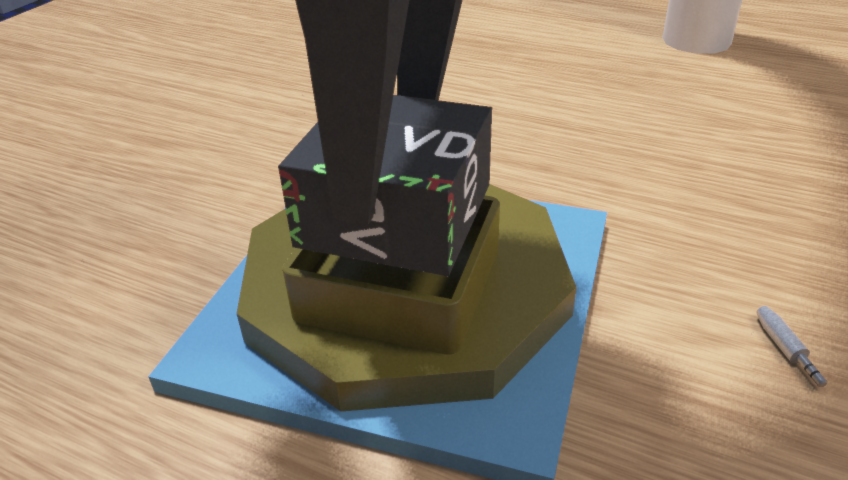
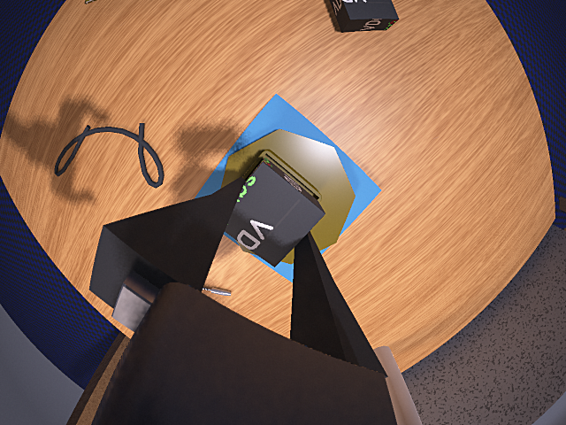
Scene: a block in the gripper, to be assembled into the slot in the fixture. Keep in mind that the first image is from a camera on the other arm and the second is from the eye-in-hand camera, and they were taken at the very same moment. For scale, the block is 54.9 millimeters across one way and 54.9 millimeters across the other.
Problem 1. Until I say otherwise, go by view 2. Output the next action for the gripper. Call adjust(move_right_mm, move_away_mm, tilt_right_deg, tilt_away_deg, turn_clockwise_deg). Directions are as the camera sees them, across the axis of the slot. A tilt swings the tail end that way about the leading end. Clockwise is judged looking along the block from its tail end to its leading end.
adjust(0.5, -0.1, 0, 0, 0)
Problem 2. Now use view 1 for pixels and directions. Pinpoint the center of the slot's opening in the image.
(396, 232)
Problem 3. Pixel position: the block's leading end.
(396, 214)
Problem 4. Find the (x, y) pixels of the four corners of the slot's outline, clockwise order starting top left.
(353, 178), (493, 200), (451, 299), (289, 267)
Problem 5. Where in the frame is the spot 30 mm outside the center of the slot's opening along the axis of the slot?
(392, 161)
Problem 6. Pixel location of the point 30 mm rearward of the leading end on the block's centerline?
(391, 141)
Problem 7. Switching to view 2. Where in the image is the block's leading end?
(270, 204)
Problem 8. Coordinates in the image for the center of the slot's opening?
(271, 202)
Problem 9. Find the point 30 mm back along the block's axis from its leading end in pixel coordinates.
(269, 217)
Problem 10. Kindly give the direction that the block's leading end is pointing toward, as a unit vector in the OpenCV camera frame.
[-0.02, -0.32, 0.95]
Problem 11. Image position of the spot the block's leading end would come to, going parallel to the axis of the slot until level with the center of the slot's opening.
(270, 202)
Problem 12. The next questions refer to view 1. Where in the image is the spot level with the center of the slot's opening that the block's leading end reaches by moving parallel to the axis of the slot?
(397, 232)
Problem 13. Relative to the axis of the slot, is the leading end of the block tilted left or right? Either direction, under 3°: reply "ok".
ok
